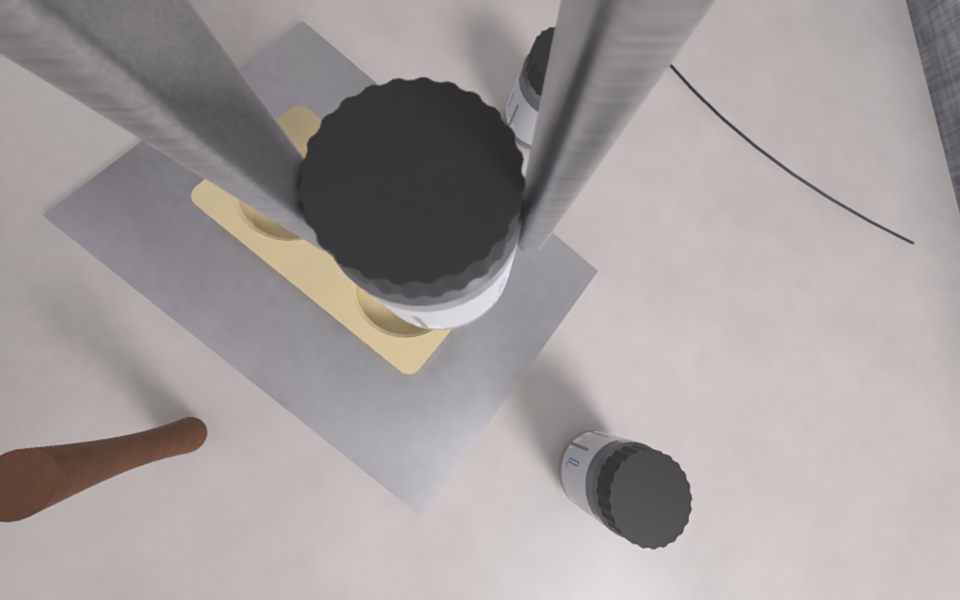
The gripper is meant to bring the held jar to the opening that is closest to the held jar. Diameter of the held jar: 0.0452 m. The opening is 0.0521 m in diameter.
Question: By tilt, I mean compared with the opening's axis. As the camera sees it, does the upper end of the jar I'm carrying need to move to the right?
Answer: Yes

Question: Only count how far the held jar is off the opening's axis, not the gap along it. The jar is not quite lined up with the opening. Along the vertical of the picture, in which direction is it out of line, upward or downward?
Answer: Downward

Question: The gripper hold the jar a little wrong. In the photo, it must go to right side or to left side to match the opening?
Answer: Left side

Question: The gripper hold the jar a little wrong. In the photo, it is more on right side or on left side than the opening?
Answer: Right side

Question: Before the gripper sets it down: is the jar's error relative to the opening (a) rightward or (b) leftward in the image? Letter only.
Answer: a
